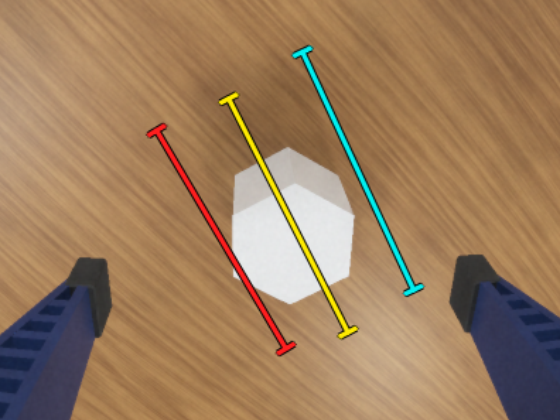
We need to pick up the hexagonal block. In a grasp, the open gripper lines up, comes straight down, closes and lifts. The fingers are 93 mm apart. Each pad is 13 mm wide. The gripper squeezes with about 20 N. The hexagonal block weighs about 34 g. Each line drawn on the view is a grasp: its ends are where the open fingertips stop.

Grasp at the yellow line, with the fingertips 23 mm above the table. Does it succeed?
Yes.
